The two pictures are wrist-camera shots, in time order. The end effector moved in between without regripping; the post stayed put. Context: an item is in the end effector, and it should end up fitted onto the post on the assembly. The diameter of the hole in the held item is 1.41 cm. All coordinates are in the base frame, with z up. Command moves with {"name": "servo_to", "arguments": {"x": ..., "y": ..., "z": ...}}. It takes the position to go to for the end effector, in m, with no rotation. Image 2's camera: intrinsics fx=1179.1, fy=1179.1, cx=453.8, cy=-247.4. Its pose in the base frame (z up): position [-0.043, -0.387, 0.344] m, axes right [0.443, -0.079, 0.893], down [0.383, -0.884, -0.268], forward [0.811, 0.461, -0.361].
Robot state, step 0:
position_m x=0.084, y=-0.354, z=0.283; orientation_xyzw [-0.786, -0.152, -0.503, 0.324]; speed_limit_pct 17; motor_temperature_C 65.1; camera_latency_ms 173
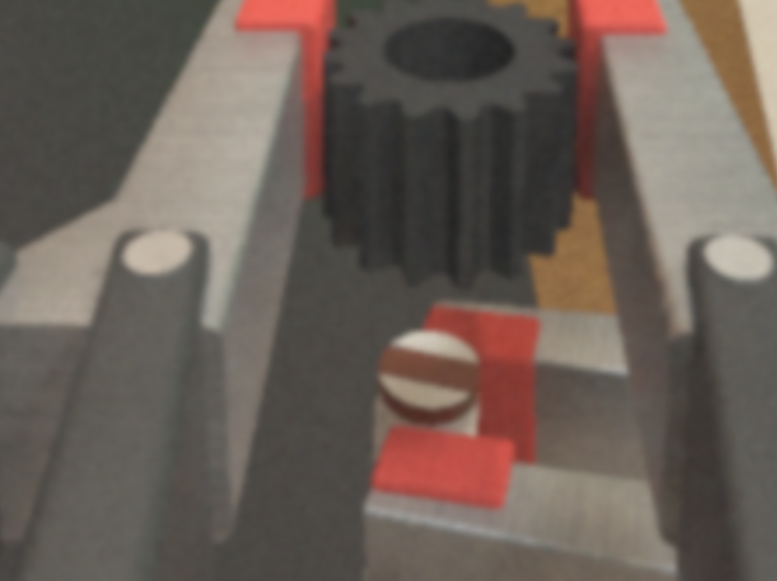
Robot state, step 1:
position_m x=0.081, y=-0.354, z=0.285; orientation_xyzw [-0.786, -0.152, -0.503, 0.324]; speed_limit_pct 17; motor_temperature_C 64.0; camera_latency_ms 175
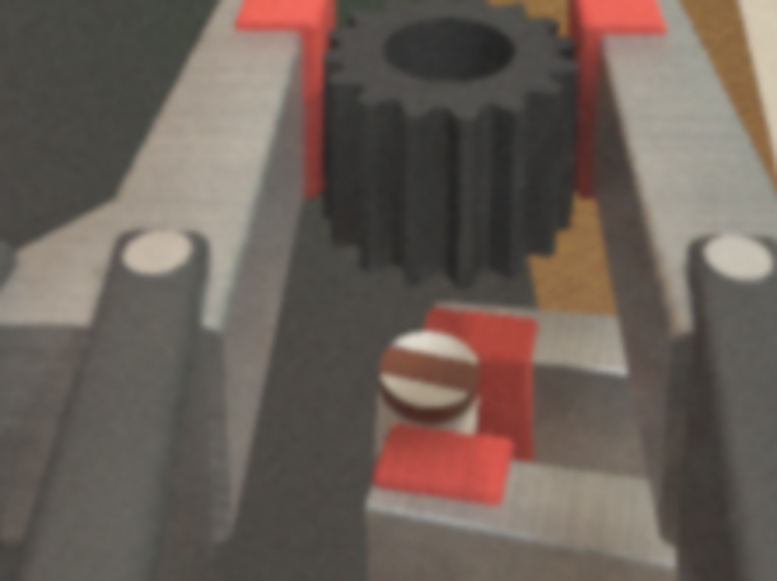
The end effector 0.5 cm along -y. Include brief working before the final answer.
Now at x=0.081, y=-0.354, z=0.285
Move by x=0.000, y=-0.005, z=0.000
x: 0.081 + 0.000 = 0.081
y: -0.354 - 0.005 = -0.359
z: 0.285 + 0.000 = 0.285
=> {"name": "servo_to", "arguments": {"x": 0.081, "y": -0.359, "z": 0.285}}
